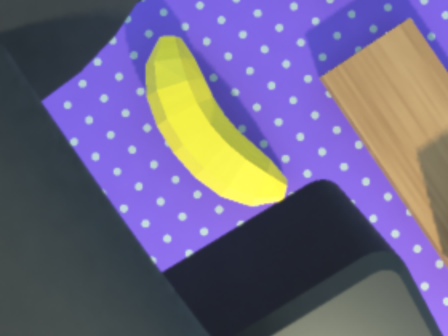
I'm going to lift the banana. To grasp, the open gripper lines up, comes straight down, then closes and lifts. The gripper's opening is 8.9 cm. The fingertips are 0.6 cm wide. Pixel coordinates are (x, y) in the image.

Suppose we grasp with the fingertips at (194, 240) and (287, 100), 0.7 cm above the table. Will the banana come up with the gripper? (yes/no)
yes
